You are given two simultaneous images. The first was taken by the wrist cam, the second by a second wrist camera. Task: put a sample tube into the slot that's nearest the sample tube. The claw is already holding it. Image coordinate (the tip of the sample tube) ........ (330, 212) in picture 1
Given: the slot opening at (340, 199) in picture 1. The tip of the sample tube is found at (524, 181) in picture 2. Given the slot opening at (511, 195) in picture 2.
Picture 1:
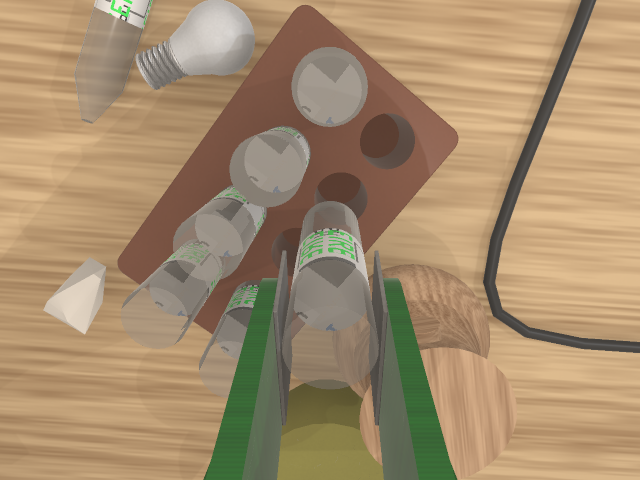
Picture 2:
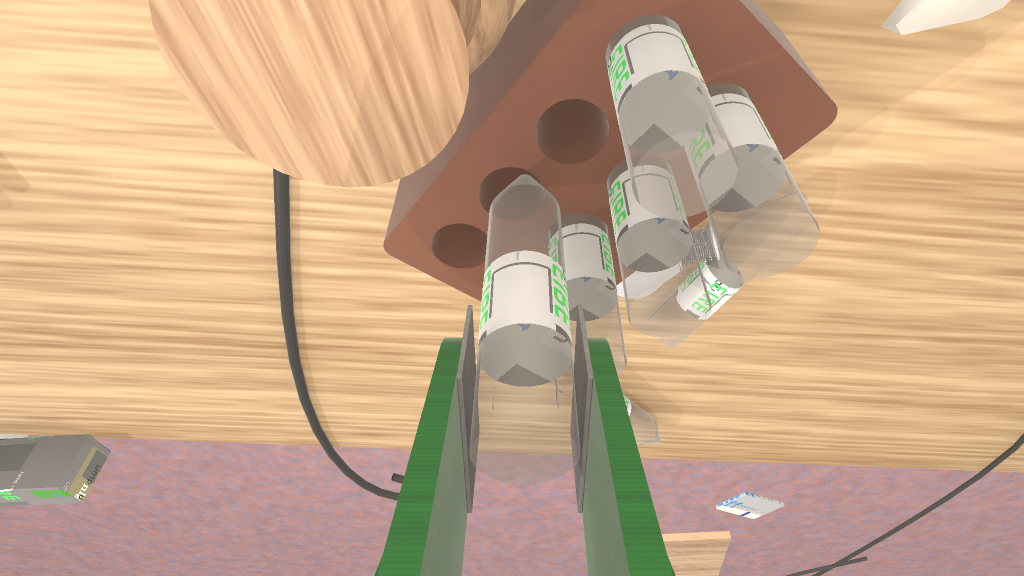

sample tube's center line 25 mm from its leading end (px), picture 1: (330, 244)
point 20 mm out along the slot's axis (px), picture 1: (343, 214)
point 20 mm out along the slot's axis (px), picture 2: (509, 256)
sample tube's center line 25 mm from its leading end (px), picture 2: (524, 251)
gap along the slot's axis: 0.03 cm
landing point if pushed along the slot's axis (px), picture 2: (524, 180)
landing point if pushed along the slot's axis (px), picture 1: (330, 212)
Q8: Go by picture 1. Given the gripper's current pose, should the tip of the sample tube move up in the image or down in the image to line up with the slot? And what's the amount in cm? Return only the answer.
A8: up, 0.40 cm
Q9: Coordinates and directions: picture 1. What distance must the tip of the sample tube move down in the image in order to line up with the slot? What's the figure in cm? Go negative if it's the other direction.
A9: -0.40
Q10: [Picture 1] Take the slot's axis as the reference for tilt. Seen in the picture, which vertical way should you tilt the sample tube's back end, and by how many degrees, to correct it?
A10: Up, 5.0°
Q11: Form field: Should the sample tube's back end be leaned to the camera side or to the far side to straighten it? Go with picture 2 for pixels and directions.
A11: The back end should be leaned 5.0° to the far side.
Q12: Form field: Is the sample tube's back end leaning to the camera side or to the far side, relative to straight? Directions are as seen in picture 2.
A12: The back end leans 5.0° to the camera side.
